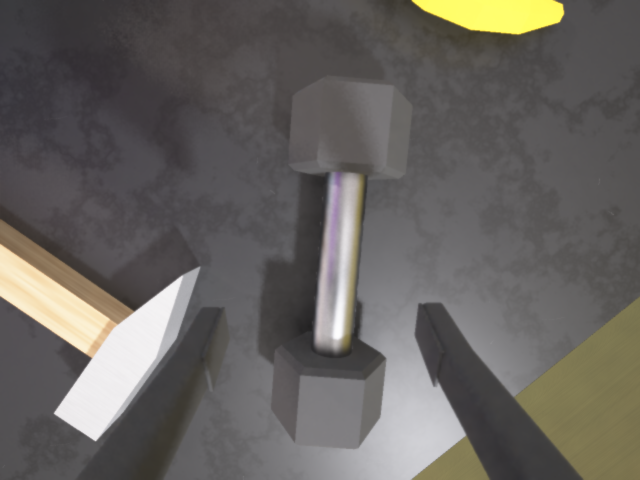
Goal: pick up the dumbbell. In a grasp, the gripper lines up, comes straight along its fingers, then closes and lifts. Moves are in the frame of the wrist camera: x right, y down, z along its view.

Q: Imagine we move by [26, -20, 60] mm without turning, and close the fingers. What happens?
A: It's held firmly, and lifts cleanly.

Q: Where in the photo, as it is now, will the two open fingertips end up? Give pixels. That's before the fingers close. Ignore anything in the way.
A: [298, 264] and [431, 262]

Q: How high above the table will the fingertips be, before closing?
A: 21 mm
